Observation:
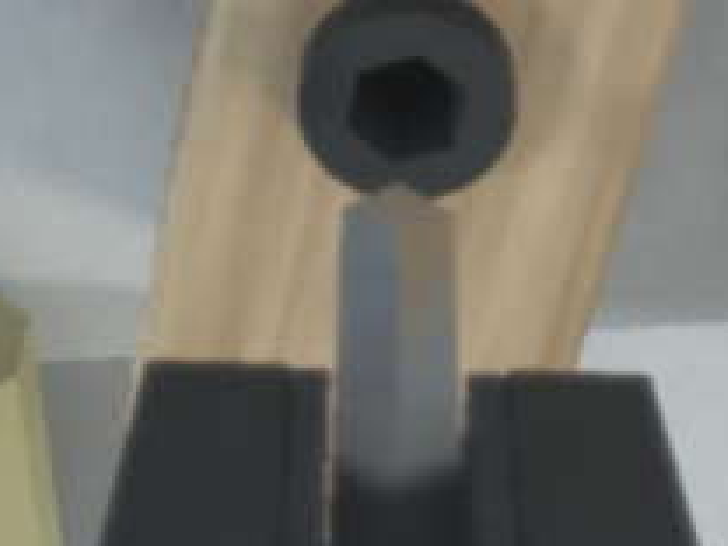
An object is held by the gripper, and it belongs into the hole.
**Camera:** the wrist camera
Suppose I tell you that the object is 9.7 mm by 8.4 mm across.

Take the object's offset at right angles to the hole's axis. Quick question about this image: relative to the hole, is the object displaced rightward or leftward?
It's displaced leftward.
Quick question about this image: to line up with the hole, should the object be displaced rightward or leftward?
It should be displaced rightward.
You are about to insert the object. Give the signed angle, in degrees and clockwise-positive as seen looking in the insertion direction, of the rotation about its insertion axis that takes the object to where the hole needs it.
+11°
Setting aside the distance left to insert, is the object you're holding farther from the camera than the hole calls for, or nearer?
Farther
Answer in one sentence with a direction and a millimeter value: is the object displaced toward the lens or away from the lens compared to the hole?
It is displaced 3 mm away from the lens.
